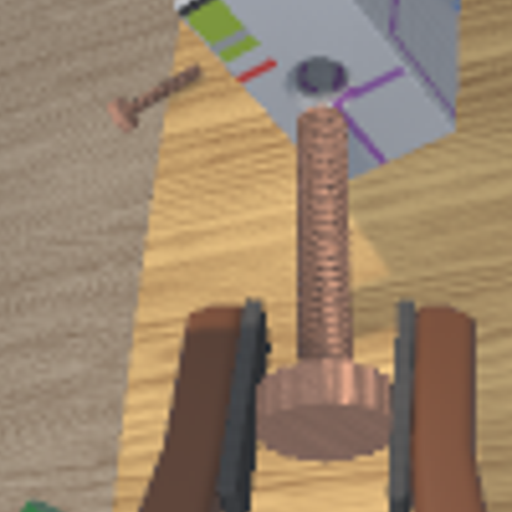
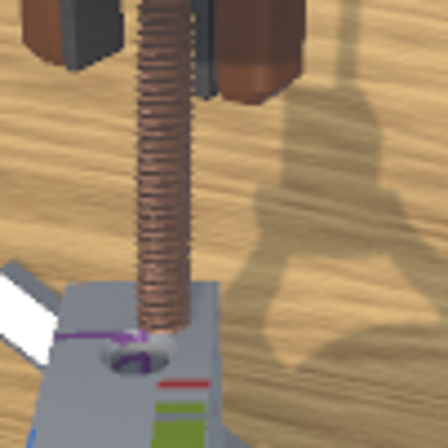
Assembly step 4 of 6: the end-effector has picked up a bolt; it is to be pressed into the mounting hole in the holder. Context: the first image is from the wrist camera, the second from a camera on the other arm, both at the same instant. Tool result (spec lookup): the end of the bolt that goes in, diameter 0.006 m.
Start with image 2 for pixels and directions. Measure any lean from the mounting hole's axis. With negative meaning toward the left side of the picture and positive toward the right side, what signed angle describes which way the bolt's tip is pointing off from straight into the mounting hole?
-4°

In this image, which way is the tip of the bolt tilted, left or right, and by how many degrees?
Left, 4 degrees

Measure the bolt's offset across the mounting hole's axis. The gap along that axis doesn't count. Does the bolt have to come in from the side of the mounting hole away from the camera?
Yes

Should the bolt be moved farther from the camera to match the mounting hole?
No

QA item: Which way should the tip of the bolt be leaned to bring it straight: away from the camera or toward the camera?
The tip should be leaned 13° away from the camera.

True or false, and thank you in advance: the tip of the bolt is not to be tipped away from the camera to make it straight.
False

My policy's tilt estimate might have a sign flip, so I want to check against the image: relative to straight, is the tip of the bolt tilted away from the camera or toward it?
The tip is tilted toward the camera.

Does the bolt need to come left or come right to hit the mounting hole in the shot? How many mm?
Left, 2.8 mm

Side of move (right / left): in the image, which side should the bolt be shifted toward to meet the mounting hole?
Left

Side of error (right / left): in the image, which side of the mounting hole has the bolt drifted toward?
Right
